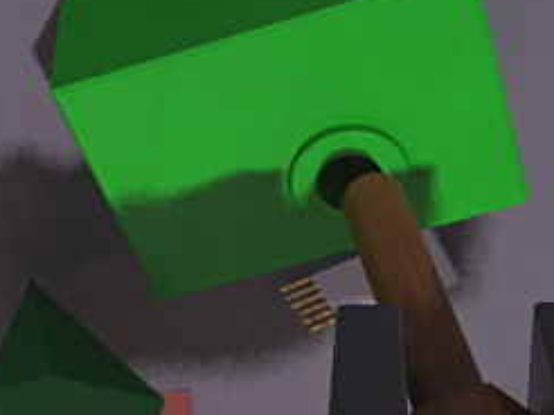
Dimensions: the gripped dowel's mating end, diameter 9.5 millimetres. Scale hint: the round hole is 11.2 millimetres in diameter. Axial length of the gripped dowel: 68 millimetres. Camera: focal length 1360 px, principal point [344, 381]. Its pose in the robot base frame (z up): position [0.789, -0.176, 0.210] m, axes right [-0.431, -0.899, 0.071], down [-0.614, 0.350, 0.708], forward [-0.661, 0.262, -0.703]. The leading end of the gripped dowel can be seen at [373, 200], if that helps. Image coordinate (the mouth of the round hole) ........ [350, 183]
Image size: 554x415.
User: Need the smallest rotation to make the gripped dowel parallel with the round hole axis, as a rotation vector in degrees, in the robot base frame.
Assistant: [-8, -3, 0]
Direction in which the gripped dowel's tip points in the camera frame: [-0.18, -0.62, 0.77]
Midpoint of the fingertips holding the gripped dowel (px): [463, 381]

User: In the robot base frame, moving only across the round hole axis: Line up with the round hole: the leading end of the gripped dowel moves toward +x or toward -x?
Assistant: -x

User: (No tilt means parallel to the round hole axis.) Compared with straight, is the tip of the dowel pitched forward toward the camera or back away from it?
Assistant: The tip is pitched back away from the camera.

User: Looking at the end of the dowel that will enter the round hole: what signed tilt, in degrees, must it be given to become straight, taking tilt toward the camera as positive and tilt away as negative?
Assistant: 6°
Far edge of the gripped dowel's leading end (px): [376, 226]

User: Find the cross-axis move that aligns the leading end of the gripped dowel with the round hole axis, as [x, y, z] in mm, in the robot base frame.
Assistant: [-5.5, 5.2, 0.0]
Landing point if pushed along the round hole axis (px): [365, 145]
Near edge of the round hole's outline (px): [346, 155]

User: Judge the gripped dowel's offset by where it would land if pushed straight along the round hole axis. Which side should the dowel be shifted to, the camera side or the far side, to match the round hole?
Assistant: The far side, 7 mm.

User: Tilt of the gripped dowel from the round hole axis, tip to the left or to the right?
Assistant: Left

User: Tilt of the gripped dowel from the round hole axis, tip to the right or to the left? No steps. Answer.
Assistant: Left

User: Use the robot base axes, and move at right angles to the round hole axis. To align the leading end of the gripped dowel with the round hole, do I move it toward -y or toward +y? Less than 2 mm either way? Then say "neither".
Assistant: +y
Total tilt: 9°
